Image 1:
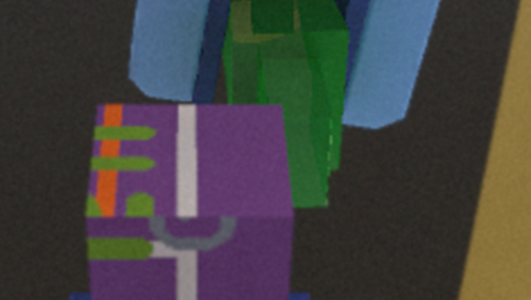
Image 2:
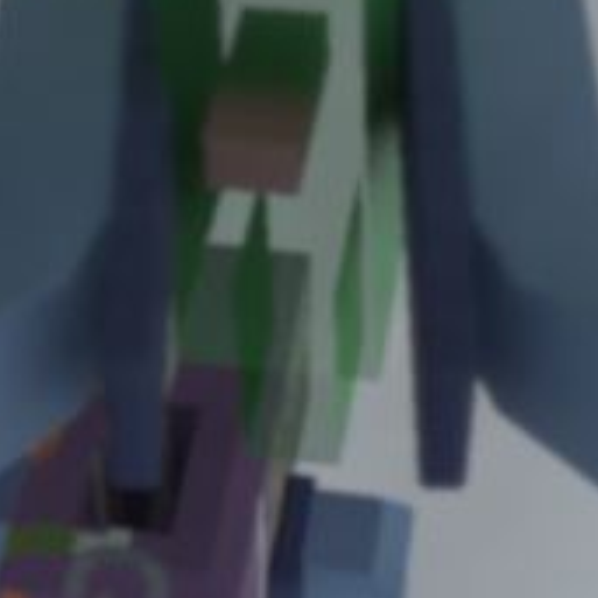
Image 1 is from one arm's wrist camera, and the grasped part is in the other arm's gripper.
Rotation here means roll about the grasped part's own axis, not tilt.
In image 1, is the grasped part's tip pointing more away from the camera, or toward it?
toward

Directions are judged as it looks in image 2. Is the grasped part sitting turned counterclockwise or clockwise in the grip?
clockwise

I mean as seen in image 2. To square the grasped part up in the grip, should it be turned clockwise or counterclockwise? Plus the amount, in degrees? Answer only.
counterclockwise, 9.7°
